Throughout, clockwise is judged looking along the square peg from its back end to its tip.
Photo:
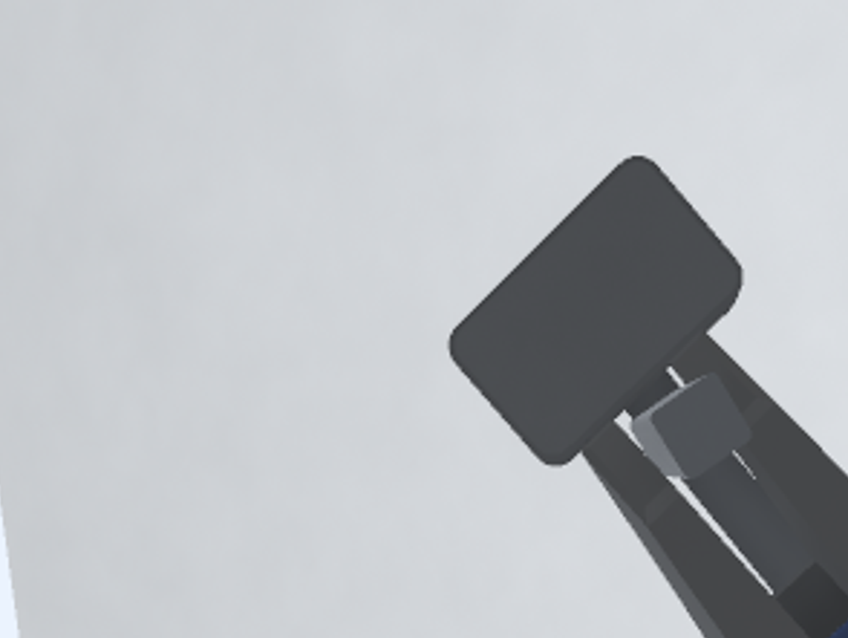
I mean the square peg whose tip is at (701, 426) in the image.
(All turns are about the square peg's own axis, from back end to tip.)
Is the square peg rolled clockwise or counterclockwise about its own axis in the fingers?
Counterclockwise
